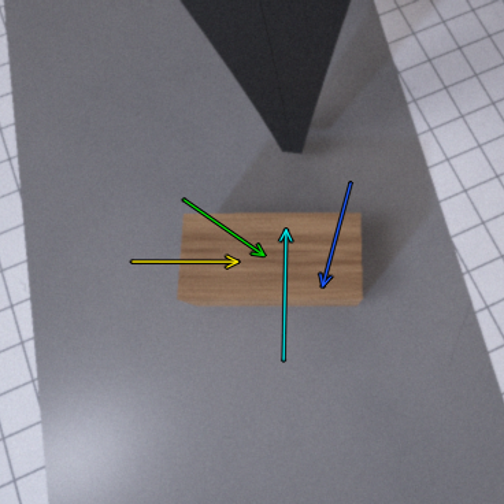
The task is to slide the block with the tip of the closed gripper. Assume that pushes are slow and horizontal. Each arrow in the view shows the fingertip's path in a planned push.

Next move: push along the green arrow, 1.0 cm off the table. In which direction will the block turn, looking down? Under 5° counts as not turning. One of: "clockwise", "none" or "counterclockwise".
counterclockwise
